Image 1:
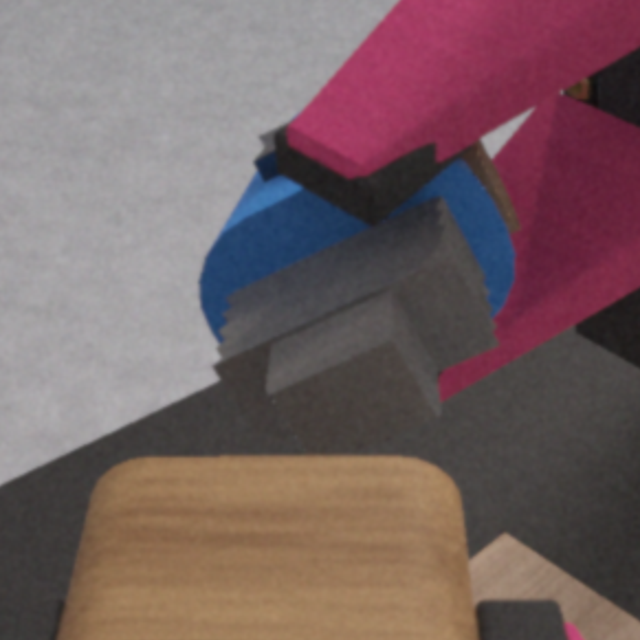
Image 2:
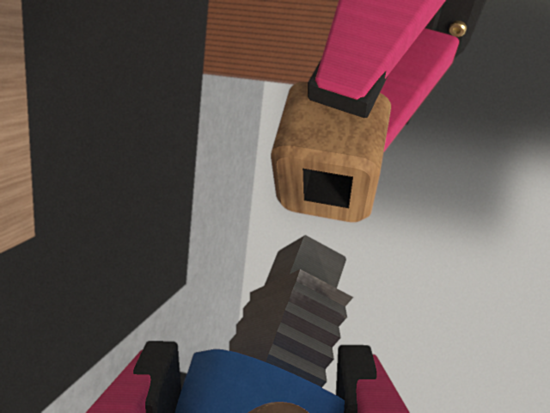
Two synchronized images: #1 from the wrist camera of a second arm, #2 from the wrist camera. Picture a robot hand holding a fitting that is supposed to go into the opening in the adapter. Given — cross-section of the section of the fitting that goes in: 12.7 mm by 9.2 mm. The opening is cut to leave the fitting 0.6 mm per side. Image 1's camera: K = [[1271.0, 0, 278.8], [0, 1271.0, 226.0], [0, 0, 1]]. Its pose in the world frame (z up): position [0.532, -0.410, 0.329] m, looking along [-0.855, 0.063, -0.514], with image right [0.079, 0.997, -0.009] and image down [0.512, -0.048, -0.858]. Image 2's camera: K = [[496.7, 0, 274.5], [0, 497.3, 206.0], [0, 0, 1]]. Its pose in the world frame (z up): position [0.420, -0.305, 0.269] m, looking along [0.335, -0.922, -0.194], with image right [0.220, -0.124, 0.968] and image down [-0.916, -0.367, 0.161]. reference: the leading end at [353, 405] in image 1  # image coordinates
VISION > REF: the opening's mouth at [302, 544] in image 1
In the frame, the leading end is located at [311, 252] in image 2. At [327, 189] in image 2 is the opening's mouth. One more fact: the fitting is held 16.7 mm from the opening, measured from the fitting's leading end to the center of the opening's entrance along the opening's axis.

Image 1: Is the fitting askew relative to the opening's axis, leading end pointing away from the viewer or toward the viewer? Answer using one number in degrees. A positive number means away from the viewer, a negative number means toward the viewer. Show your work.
Leading end at [353, 405]
30 mm back along its center line: [355, 260]
If it were straight, that would be at [350, 229]
The difference has a component of 29.1 px away from the viewer
At about 7.82 px/mm, that's 29.1 / 7.82 = 3.7 mm
Its tail end leans asin(3.7 / 30) = 7° that way, so its leading end points toward the viewer
Answer: -7
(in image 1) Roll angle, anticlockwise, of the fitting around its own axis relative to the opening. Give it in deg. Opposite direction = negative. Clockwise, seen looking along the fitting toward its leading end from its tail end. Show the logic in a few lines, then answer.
Across its leading end, its midline runs from [293, 432] to [415, 378]
Matched to the opening, that would run from [285, 405] to [422, 406]
So it's rolled about 27° clockwise
Answer: -27
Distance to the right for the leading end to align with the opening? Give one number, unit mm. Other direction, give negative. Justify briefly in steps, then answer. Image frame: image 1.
Leading end at [353, 405], opening at [302, 544]
Gap along the axis ≈ 16.7 mm
Pushed straight in, it lands at [356, 544]
Its miss has a component of 53.5 px to the right
Scale that way ≈ 13.06 px/mm
Offset = 53.5 / 13.06 = 4.1 mm
Answer: -4.1
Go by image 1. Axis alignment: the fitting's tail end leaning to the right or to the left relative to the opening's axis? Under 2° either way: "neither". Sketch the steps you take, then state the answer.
Leading end at [353, 405]
30 mm back along its center line: [355, 260]
If it were straight, that would be at [350, 229]
The difference has a component of 5.4 px to the right
At about 9.21 px/mm, that's 5.4 / 9.21 = 0.6 mm
Its tail end leans asin(0.6 / 30) = 1° that way, so its leading end points to the left
Answer: neither
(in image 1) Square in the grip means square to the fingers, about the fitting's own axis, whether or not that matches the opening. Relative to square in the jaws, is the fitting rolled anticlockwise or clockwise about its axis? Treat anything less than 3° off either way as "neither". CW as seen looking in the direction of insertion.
Clockwise
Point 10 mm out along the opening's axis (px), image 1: [305, 457]
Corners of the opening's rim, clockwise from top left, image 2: [302, 168], [353, 176], [349, 208], [303, 200]
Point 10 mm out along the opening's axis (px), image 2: [317, 230]
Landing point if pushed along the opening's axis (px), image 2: [327, 179]
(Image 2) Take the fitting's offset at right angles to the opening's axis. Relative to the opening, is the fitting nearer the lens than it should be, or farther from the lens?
Nearer
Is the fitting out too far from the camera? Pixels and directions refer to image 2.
No
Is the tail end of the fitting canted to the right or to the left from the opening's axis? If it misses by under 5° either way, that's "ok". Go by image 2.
Left
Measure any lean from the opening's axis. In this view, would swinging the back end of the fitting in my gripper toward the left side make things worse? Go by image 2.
Yes
